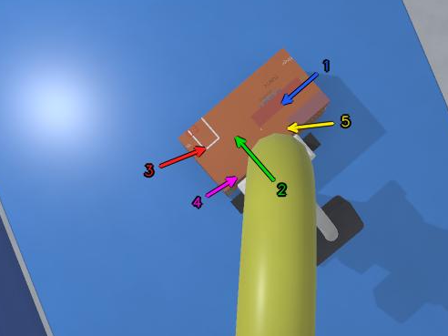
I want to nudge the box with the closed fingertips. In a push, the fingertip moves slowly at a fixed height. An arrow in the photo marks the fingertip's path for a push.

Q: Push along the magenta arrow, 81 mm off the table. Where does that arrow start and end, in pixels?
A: From (207, 195) to (235, 178)

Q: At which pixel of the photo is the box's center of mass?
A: (254, 126)

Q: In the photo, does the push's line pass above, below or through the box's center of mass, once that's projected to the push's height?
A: Below it

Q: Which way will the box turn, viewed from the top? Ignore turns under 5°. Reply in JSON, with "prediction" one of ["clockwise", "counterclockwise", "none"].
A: {"prediction": "counterclockwise"}
